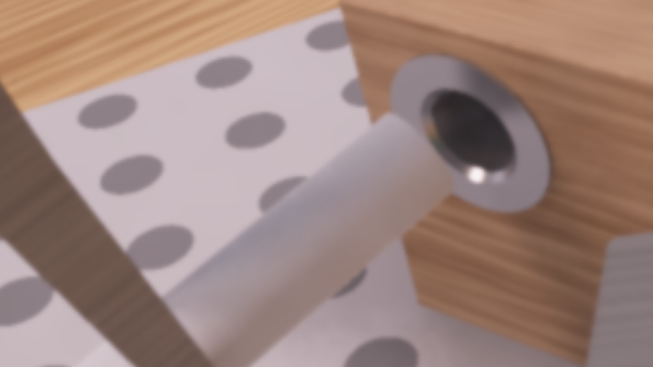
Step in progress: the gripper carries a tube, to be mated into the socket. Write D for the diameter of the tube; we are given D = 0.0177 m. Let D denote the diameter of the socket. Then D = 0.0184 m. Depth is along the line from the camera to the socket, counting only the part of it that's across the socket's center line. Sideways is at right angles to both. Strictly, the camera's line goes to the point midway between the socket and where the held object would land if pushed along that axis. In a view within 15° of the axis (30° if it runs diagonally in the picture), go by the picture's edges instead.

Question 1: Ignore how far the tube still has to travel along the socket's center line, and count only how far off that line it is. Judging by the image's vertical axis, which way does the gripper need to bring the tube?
Down

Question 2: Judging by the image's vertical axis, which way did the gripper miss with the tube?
Up

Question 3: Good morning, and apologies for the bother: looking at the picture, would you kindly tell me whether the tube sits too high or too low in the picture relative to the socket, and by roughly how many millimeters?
Too high, by 4 mm

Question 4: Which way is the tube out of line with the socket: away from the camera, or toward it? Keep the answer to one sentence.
It is out of line toward the camera.

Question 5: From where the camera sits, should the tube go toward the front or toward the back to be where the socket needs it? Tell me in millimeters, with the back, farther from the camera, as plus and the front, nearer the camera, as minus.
+4 mm

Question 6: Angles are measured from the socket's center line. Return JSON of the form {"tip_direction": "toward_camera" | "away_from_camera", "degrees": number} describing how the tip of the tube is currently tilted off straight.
{"tip_direction": "toward_camera", "degrees": 19.5}

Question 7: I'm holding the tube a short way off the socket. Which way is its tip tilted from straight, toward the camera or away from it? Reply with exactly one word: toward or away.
toward
